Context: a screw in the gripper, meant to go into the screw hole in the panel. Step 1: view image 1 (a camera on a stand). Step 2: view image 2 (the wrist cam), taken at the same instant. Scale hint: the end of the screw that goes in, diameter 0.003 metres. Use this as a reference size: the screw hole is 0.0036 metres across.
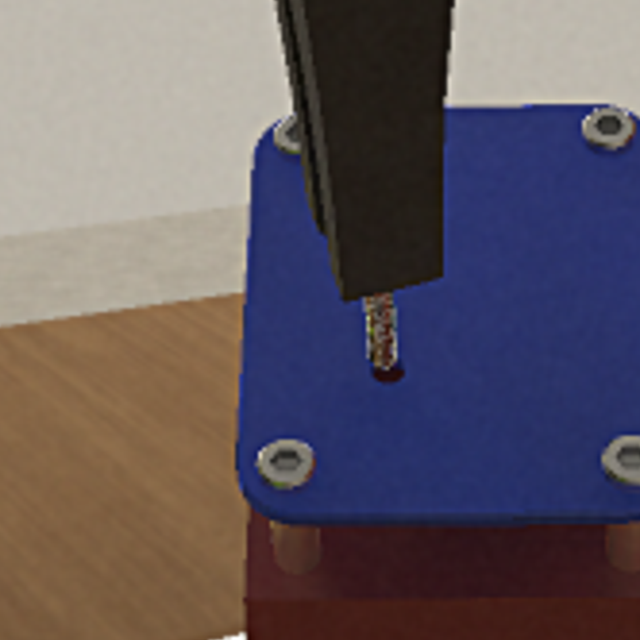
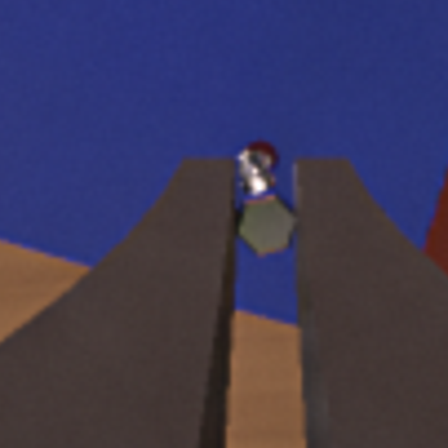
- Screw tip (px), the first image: [383, 358]
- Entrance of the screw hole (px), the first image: [388, 369]
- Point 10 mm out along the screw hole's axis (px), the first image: [383, 310]
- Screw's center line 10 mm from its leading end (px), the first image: [379, 302]
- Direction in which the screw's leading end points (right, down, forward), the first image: [0.09, 0.68, 0.72]
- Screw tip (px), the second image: [254, 164]
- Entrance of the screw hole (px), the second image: [260, 158]
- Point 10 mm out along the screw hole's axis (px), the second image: [259, 181]
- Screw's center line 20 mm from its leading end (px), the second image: [264, 214]
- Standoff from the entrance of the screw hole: 1.4 mm
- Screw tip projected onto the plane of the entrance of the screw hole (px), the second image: [254, 161]
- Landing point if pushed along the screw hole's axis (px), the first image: [383, 366]
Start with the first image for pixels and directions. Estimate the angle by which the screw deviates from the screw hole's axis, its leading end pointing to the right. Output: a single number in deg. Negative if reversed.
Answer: -1
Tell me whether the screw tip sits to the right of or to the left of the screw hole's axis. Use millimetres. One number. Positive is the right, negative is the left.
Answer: -0.4
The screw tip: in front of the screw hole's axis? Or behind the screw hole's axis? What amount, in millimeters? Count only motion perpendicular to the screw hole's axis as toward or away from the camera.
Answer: Behind, 0.5 mm
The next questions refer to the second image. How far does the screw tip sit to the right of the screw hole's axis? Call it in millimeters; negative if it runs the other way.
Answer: -0.6
